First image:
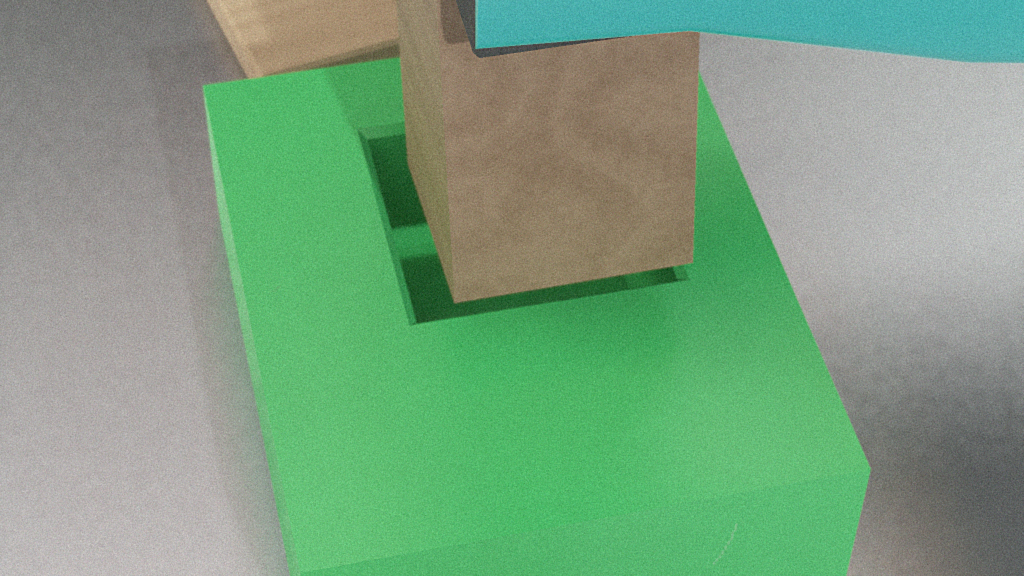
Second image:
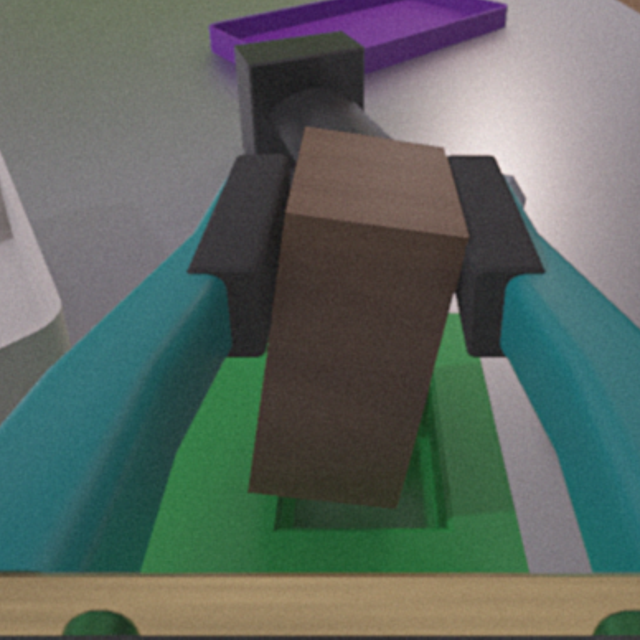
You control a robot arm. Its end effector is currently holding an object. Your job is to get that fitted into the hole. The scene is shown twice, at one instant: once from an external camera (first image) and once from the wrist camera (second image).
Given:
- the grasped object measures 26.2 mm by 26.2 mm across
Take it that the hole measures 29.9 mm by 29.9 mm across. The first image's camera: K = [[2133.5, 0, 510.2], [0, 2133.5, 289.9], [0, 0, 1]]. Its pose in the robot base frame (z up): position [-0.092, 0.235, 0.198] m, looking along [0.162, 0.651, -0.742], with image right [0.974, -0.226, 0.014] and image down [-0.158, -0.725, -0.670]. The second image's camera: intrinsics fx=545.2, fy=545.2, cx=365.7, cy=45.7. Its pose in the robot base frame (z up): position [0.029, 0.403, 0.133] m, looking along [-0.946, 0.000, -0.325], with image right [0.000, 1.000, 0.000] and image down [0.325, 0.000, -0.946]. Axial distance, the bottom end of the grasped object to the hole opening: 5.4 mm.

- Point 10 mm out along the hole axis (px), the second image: [364, 403]
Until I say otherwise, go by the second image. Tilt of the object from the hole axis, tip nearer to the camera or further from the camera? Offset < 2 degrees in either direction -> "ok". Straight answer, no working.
ok
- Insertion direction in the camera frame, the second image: [0.00, 0.95, 0.32]
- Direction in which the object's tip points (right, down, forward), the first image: [0.03, 0.78, 0.63]
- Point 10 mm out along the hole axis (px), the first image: [519, 139]
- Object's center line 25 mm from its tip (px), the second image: [346, 329]
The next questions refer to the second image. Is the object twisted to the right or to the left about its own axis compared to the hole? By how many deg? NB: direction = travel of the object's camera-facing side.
0 degrees
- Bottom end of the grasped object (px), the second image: [327, 427]
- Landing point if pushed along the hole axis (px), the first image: [544, 244]
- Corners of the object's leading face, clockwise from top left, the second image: [272, 361], [390, 376], [396, 509], [247, 492]
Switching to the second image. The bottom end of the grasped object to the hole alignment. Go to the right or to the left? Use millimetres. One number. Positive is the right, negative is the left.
+7.3
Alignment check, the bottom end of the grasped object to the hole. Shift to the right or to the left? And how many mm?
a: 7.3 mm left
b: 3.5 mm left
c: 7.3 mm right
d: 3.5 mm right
c
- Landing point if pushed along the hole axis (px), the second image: [328, 446]
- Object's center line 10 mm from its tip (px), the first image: [543, 137]
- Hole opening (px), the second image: [364, 439]
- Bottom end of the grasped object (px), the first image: [545, 211]
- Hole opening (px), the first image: [518, 201]
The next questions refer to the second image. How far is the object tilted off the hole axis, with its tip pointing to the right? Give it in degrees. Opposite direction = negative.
-9
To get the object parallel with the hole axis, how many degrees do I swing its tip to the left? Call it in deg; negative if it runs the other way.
-9
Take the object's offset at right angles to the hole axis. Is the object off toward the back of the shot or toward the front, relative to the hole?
Toward the front
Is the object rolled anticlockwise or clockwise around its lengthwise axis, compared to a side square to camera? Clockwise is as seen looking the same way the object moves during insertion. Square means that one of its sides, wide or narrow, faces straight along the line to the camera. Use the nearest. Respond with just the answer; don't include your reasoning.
Anticlockwise
